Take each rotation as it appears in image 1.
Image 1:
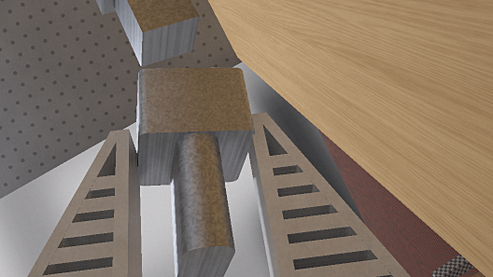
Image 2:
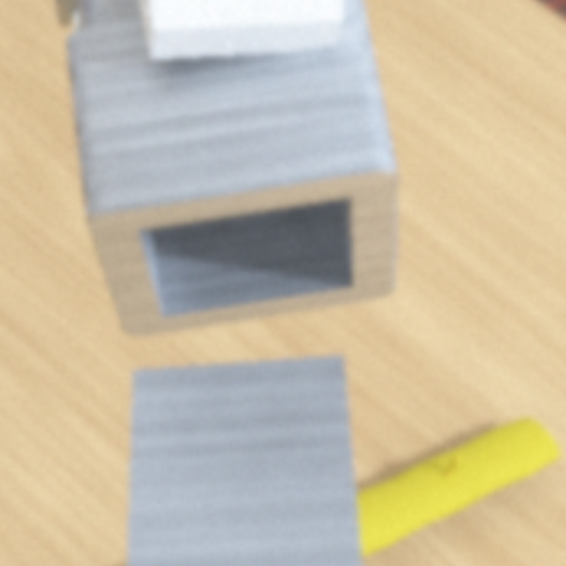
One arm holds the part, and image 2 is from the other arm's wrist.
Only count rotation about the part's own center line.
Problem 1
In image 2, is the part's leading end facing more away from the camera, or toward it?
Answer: toward
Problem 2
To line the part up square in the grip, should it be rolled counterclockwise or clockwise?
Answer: counterclockwise
